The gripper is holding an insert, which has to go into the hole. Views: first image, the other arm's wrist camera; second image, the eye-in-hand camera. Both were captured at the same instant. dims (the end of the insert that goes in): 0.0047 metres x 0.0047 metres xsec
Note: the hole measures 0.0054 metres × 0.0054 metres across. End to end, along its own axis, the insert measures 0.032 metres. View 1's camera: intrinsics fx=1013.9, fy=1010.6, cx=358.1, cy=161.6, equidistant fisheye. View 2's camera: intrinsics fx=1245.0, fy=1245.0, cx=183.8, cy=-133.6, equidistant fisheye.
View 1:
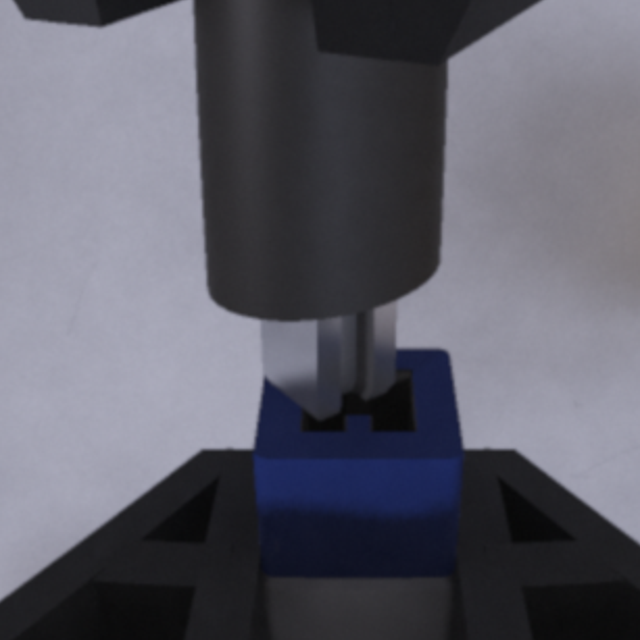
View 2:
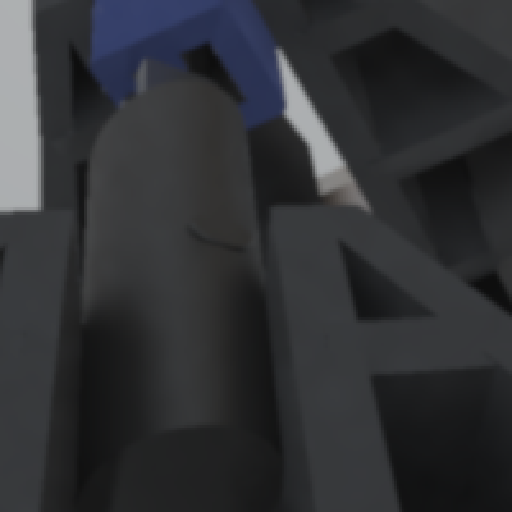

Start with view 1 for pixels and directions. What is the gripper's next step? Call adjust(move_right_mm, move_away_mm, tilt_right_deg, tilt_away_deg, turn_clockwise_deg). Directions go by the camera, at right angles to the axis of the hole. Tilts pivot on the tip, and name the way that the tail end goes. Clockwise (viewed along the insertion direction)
adjust(1.5, -0.7, 0, -1, 38)

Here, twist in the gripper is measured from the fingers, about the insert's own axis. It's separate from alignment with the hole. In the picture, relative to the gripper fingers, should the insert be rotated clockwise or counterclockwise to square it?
It should be rotated counterclockwise.

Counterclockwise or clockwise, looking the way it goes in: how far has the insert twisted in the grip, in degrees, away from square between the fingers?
clockwise, 25 degrees
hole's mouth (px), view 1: (358, 399)
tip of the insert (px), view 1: (328, 388)
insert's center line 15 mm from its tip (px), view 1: (326, 101)
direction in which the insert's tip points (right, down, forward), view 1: [-0.01, 0.94, 0.35]
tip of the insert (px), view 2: (164, 91)
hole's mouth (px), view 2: (190, 88)
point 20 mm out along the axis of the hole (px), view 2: (204, 319)
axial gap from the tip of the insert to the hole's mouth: 0.2 mm
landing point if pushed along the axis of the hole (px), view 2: (164, 89)
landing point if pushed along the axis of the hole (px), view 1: (328, 391)

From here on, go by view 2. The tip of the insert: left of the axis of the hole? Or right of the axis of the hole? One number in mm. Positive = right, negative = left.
-1.7

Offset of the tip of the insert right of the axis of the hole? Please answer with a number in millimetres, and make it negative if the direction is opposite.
-1.7
